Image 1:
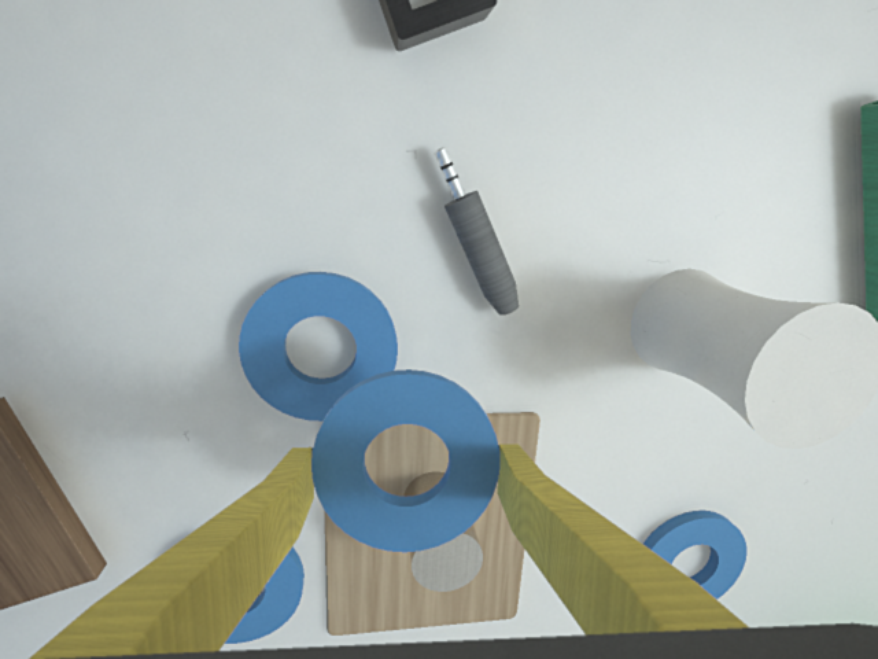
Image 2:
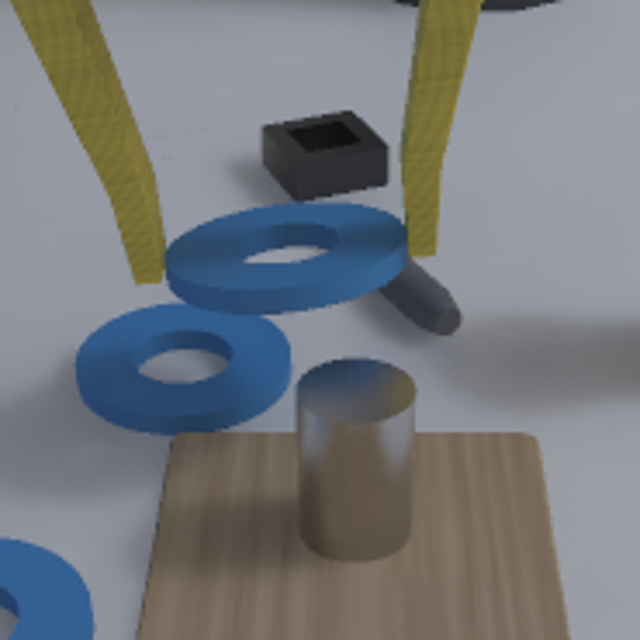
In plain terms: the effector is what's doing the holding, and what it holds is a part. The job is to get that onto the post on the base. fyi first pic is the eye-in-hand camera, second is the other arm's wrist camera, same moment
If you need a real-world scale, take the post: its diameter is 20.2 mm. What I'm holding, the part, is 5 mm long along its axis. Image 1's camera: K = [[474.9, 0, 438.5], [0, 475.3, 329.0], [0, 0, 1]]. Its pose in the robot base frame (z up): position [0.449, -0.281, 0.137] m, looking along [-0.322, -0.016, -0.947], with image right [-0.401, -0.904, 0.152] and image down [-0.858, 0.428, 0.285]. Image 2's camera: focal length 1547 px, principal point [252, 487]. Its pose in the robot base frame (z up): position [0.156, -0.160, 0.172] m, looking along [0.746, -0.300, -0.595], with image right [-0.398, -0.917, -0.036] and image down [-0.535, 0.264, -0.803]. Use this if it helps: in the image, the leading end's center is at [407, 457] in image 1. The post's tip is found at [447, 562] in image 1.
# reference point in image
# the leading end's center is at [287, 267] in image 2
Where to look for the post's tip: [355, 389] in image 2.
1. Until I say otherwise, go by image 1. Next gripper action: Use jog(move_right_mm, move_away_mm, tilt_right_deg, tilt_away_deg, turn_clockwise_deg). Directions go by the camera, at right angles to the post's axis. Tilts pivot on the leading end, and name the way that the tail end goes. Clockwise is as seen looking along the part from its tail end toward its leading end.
jog(5.0, 37.7, 4, 8, 0)
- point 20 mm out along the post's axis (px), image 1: [461, 625]
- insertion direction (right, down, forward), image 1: [-0.15, -0.28, 0.95]
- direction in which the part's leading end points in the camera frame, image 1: [-0.07, -0.16, 0.99]
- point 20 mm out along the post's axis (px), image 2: [355, 284]
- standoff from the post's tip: 3.6 mm
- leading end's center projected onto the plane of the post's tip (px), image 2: [287, 284]
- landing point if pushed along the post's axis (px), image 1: [405, 449]
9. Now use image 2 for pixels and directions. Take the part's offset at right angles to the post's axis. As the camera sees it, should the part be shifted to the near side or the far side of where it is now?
the near side
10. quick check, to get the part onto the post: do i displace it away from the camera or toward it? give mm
toward the camera, 36.2 mm
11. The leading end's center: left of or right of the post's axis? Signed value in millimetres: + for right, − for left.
-11.7
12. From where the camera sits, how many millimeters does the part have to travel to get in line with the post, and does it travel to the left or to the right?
11.7 mm, to the right
